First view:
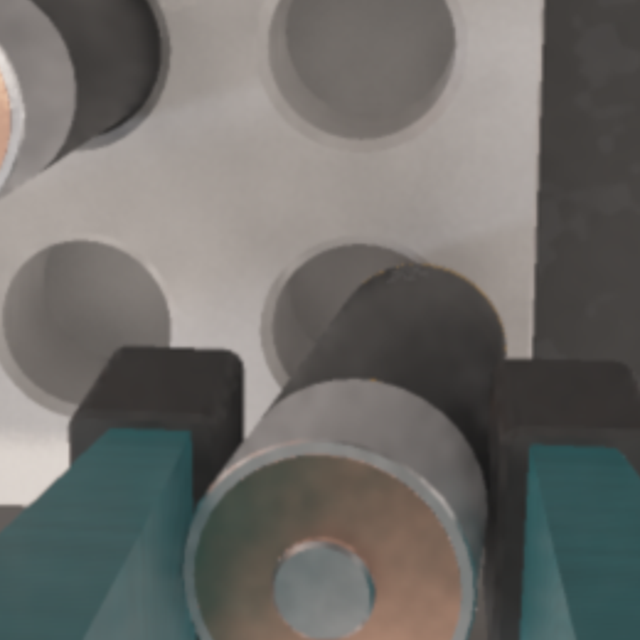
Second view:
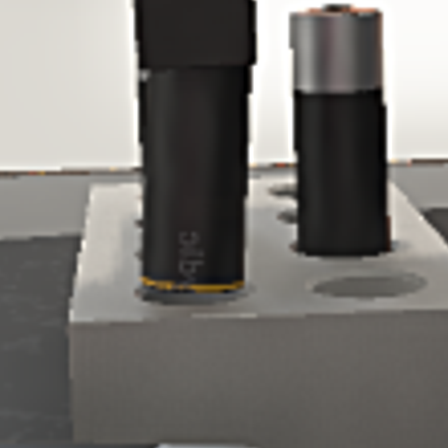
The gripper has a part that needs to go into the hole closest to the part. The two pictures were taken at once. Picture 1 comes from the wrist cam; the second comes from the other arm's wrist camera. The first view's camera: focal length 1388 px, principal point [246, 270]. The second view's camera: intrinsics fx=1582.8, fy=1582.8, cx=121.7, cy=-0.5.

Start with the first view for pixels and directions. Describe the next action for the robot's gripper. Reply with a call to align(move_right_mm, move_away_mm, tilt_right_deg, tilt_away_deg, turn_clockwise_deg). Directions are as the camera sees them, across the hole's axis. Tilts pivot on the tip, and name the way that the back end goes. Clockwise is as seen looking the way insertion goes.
align(-6.4, 0.2, 4, 4, 0)
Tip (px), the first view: [419, 347]
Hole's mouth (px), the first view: [360, 333]
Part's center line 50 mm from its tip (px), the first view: [357, 503]
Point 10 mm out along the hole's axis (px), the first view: [354, 363]
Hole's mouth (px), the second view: [194, 290]
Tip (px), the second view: [191, 285]
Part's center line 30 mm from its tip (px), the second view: [198, 114]
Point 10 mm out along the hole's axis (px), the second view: [192, 235]
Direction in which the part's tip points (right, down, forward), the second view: [-0.04, 1.00, -0.01]
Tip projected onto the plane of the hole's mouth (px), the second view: [192, 299]
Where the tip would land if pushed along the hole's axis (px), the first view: [419, 340]
